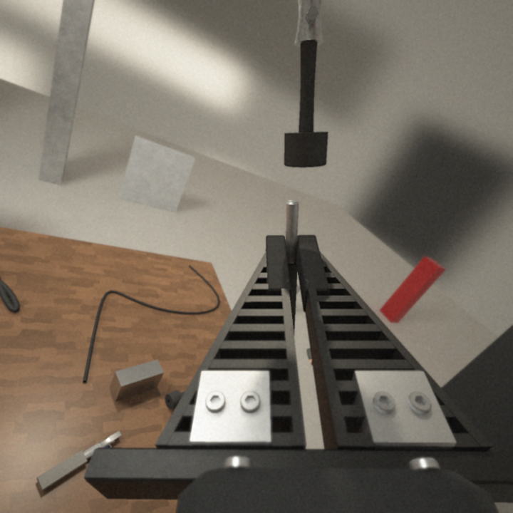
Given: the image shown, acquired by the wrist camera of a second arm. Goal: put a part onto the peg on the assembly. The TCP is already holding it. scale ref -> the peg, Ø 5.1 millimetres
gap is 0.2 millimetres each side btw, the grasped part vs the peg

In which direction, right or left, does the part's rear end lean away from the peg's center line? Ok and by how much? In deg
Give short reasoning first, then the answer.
Leading end at (305, 164)
30 mm back along its center line: (307, 74)
If it were straight, that would be at (309, 74)
The difference has a component of 2.0 px left
At about 2.94 px/mm, that's 2.0 / 2.94 = 0.7 mm
Its rear end leans asin(0.7 / 30) = 1° that way, so its leading end points right
Answer: left, 1°
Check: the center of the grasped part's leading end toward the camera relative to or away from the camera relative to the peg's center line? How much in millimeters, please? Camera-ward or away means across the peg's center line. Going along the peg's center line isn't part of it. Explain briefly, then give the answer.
Leading end at (305, 164), peg at (292, 201)
Gap along the axis ≈ 13.6 mm
Pushed straight on, it lands at (303, 199)
Its miss has a component of 1.6 px away from the camera
Scale that way ≈ 0.61 px/mm
Offset = 1.6 / 0.61 = 2.6 mm
Answer: away, 2.6 mm
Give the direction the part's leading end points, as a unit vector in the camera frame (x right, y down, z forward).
[0.03, 0.92, 0.40]
